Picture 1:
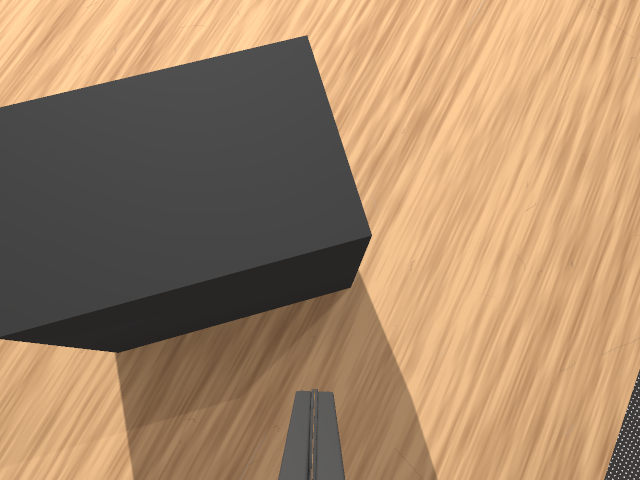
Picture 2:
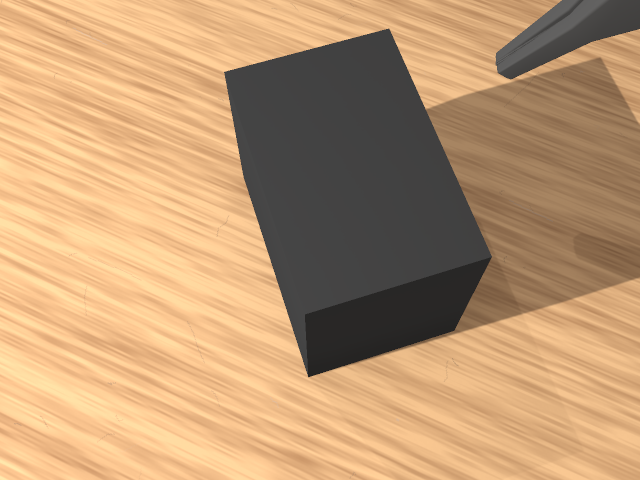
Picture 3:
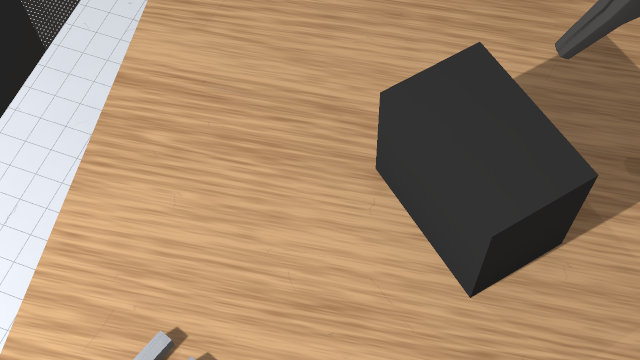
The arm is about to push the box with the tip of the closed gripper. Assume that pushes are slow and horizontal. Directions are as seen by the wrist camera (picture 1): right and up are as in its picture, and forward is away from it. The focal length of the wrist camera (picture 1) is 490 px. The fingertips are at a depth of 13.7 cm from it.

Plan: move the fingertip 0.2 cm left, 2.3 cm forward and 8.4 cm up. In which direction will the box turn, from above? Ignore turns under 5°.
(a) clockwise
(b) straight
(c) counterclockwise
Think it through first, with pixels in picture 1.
The push goes from [314, 400] to [308, 119].
In picture 1, it goes mostly up.
The center of mass is at [198, 218]. Projected to the push's height, it's at [170, 181].
The push's line passes right of the center of mass.
Pushing up, right of the center of mass, turns it counterclockwise.
Answer: c
